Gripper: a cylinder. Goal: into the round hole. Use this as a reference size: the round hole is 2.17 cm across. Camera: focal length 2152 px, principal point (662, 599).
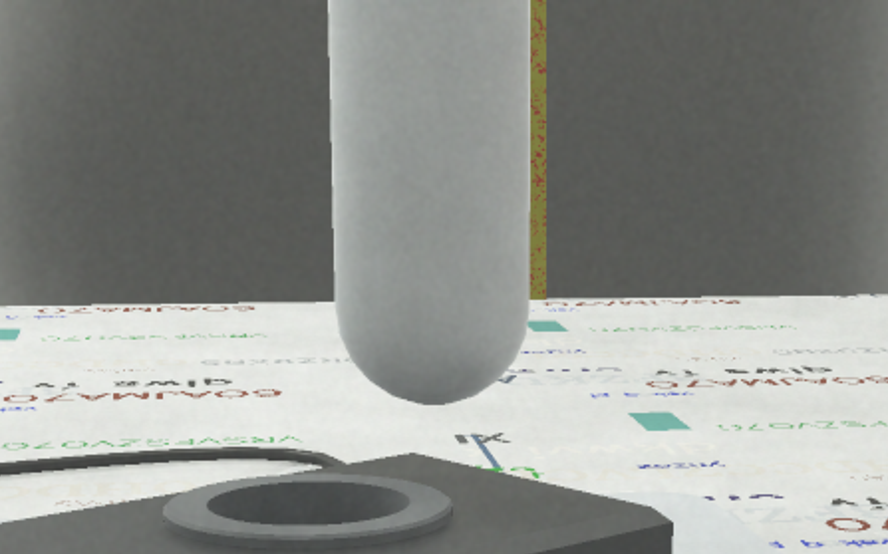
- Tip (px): (434, 401)
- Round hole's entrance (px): (309, 502)
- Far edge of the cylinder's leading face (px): (433, 398)
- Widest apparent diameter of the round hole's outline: 204 px
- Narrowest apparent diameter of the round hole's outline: 44 px
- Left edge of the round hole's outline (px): (206, 503)
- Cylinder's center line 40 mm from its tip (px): (429, 32)
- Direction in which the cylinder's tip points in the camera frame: [-0.02, 0.96, 0.26]
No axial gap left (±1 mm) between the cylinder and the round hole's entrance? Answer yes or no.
No
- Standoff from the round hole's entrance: 9 mm
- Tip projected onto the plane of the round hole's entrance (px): (434, 480)
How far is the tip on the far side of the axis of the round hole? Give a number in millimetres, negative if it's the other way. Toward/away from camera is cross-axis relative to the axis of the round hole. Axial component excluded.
10
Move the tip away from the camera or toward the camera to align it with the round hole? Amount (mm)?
Toward, 10 mm
